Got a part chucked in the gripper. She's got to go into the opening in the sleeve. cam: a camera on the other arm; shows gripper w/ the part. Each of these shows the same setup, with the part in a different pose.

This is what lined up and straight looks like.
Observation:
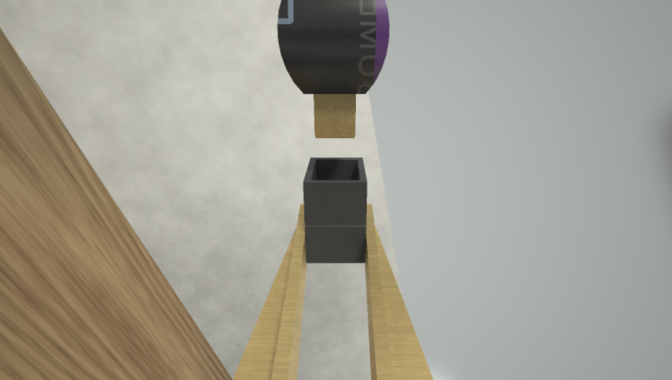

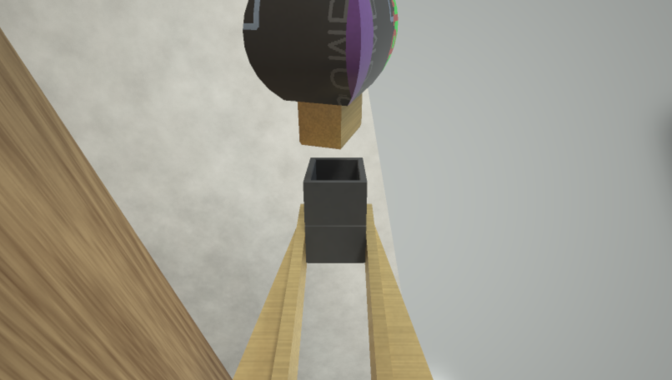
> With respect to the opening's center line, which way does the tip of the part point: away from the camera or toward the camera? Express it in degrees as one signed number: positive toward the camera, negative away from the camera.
-8

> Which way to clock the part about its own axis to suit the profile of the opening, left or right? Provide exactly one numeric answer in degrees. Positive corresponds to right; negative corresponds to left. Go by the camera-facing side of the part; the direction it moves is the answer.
+17

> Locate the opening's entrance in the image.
[335, 168]

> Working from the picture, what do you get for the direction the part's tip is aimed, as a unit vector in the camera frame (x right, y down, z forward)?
[0.00, 0.87, 0.49]

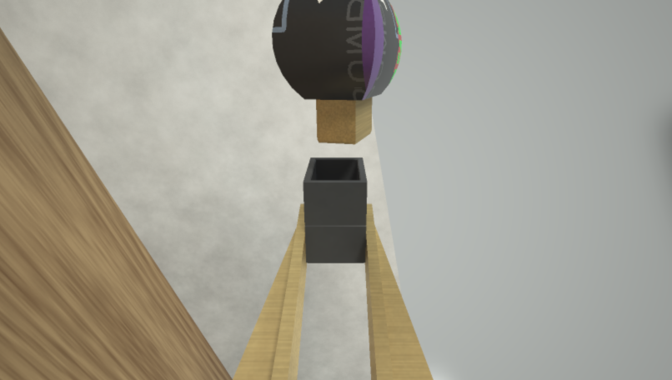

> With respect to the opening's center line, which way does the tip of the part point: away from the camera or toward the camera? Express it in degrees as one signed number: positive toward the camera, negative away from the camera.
+2

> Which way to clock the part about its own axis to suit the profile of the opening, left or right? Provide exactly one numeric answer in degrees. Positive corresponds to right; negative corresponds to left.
+17

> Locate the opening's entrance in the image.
[335, 168]

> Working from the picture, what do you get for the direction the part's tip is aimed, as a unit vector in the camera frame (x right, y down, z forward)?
[0.01, 0.94, 0.33]

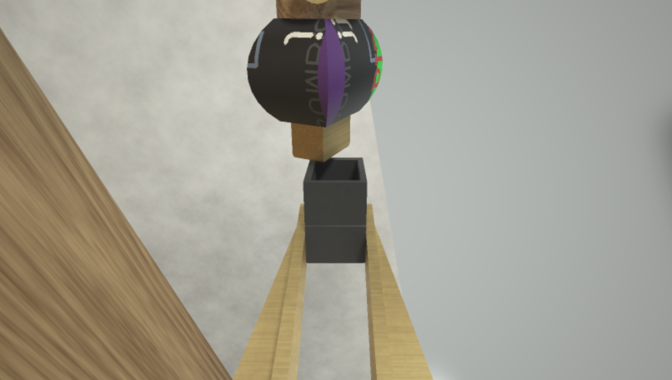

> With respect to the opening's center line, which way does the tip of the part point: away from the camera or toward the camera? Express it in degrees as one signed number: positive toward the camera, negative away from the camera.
-4

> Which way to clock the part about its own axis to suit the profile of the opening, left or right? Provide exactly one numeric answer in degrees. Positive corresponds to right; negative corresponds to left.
+26

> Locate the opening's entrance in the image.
[335, 168]

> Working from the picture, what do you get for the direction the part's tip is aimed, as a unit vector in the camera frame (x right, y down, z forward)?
[-0.01, 0.90, 0.43]

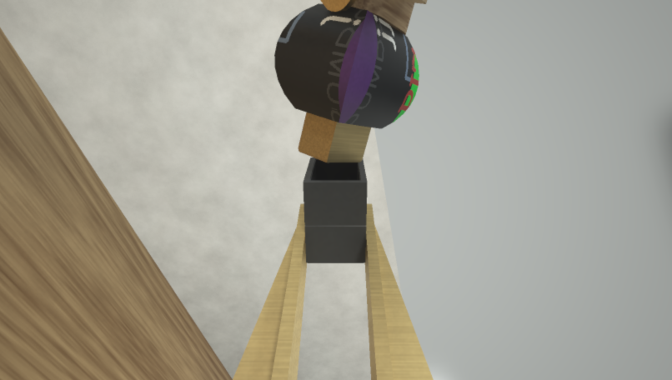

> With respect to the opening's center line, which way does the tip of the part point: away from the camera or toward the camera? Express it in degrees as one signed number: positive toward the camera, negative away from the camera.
+5

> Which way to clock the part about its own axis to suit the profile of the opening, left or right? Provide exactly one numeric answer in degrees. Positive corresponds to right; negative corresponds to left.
+35

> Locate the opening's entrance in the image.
[335, 168]

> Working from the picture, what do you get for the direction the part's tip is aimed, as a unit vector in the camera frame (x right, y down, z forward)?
[-0.25, 0.93, 0.26]

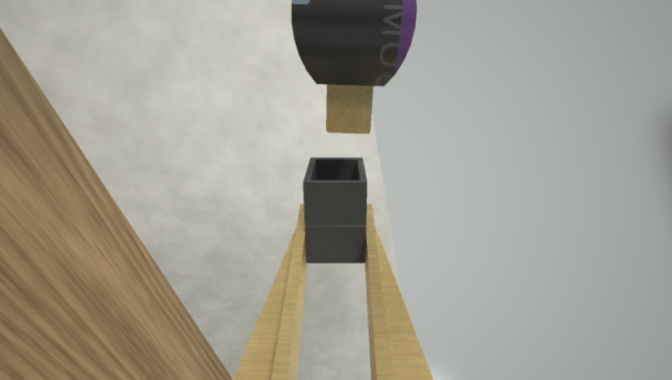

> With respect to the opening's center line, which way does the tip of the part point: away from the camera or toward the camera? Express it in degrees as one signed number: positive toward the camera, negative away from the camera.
-1

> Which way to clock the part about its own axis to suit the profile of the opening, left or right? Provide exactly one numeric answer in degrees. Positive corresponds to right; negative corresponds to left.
0

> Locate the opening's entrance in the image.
[335, 168]

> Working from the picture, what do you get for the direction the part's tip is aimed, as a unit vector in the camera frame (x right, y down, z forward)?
[-0.03, 0.92, 0.38]

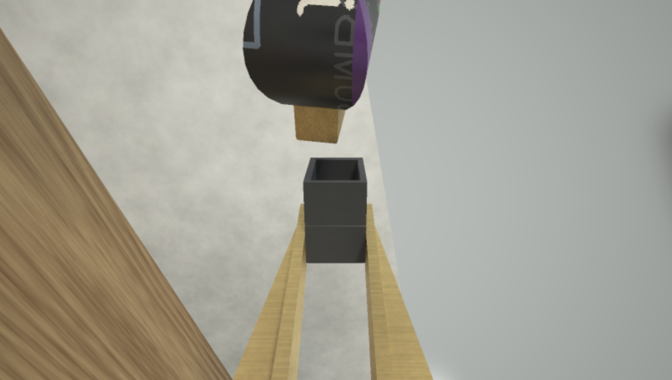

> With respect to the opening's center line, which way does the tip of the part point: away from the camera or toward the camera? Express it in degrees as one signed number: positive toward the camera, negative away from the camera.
-22

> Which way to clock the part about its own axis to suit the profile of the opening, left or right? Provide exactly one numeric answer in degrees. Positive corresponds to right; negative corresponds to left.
+8

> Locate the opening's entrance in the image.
[335, 168]

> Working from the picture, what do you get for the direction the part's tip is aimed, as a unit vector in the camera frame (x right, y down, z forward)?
[-0.02, 0.73, 0.68]
